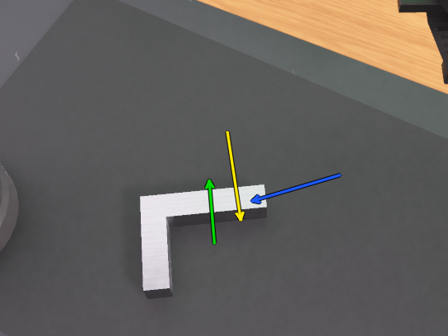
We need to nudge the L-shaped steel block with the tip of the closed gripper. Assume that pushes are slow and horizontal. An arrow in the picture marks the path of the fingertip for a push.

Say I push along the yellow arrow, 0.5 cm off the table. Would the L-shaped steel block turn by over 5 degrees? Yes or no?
Yes

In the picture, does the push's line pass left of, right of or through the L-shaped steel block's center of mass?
Right of it

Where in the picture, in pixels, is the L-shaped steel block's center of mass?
[186, 225]
